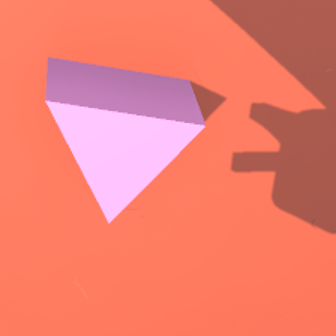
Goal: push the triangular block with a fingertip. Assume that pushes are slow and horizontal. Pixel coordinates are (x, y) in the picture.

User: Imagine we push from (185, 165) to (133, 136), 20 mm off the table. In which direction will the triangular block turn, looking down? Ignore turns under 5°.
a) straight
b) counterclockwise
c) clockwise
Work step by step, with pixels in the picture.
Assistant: In the picture, it goes mostly left.
The center of mass is at (117, 127).
The push's line passes through the center of mass.
Pushing left, through the center of mass, slides it with almost no turn.
Answer: a
